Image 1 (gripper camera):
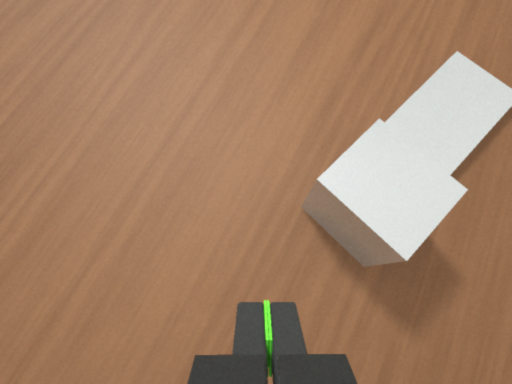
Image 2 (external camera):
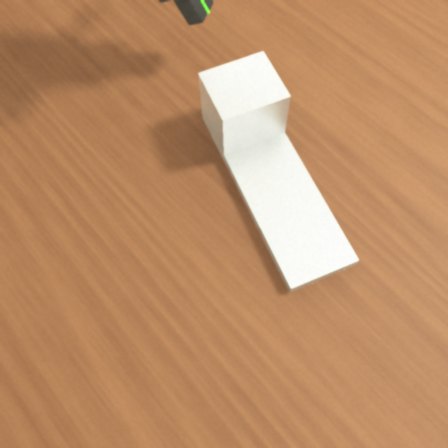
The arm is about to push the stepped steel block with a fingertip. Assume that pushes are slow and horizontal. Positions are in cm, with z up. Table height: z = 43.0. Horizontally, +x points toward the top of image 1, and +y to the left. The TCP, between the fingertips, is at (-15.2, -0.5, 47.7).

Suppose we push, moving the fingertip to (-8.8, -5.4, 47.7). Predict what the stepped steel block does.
It slides, and turns clockwise by about 5° (seen from above).

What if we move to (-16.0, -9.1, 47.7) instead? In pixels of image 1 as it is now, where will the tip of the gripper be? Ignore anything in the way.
(479, 337)

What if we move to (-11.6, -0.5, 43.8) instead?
(262, 240)
